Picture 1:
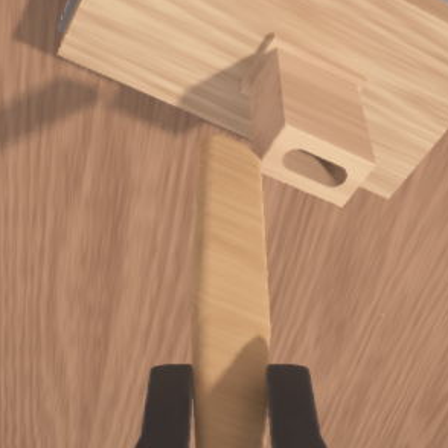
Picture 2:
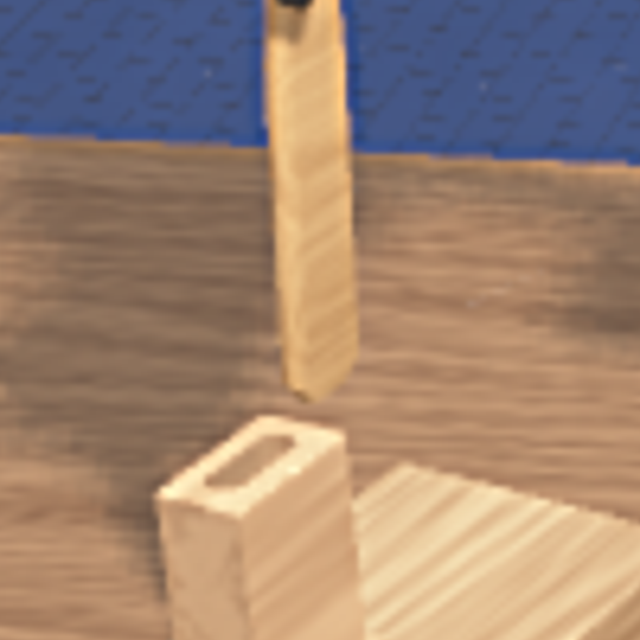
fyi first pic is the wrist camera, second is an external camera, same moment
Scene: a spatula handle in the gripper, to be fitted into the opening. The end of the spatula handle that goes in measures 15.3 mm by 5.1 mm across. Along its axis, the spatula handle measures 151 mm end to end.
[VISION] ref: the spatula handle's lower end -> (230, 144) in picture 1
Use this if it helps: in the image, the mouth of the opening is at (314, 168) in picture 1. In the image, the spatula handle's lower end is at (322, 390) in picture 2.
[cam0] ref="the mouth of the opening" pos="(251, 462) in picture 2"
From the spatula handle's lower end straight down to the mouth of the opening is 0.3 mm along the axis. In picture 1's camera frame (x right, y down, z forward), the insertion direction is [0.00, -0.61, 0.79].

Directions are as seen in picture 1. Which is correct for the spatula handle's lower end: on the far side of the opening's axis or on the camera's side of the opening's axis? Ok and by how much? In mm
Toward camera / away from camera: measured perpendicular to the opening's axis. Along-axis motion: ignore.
camera's side, 9 mm
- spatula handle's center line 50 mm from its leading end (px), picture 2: (305, 88)
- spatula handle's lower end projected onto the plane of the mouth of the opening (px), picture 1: (230, 144)
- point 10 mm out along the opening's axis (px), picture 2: (244, 401)
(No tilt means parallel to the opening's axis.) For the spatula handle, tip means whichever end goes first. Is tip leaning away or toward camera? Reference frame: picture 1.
away
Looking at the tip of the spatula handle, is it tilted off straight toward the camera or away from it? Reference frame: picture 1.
Away
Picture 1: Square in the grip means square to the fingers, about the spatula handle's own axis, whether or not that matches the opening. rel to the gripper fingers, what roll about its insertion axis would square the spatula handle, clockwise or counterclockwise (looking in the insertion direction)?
counterclockwise
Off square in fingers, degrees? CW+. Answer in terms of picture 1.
+28°
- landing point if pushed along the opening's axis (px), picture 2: (322, 391)
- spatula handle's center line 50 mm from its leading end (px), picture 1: (230, 298)
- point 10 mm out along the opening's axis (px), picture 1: (318, 195)
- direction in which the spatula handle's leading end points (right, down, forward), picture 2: [-0.02, 0.94, 0.35]
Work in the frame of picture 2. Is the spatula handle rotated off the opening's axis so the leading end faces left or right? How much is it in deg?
left, 3°
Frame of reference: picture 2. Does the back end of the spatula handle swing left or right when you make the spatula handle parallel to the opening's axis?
left
